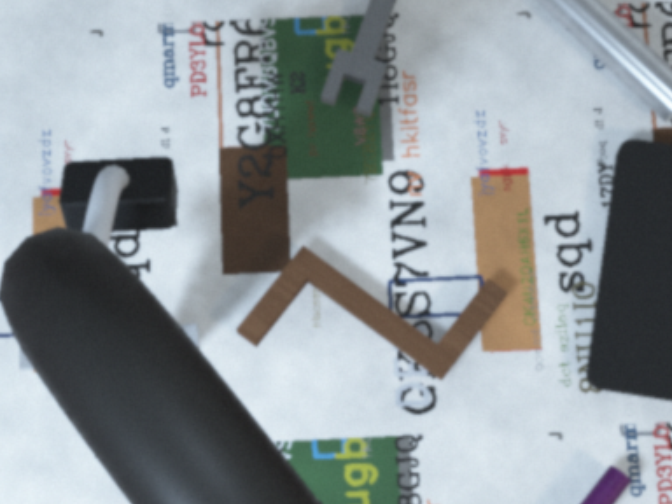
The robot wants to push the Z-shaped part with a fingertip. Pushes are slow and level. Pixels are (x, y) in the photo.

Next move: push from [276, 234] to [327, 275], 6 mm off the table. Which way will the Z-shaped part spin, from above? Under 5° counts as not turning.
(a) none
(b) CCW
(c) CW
a
